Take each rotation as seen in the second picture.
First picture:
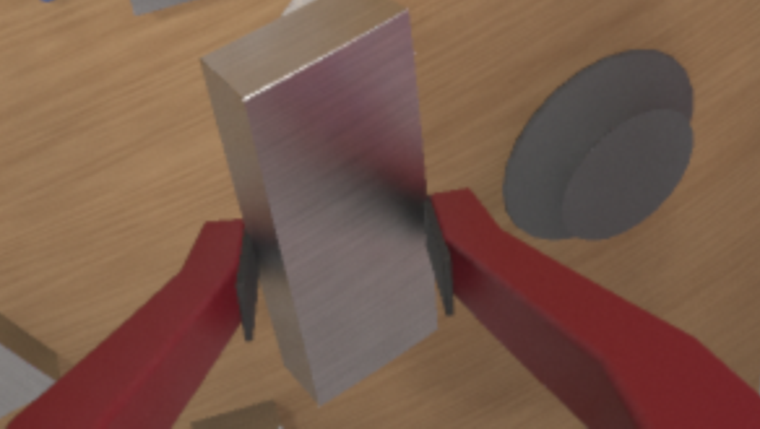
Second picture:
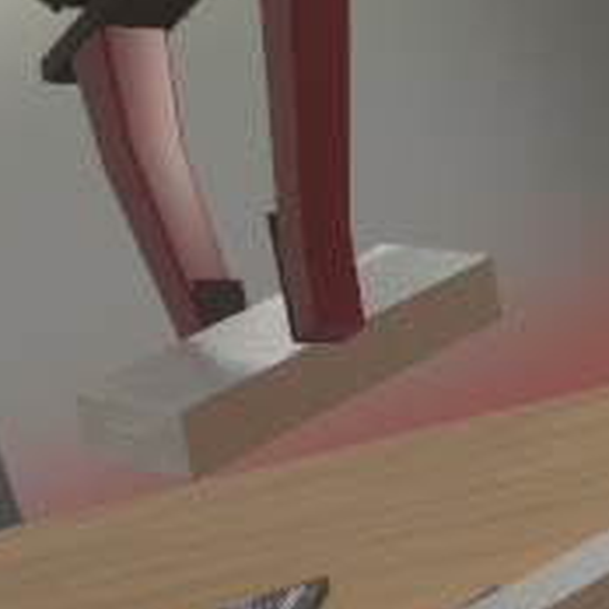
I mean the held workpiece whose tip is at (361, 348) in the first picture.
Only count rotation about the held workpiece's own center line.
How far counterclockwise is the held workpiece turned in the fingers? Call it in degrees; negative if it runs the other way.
-31
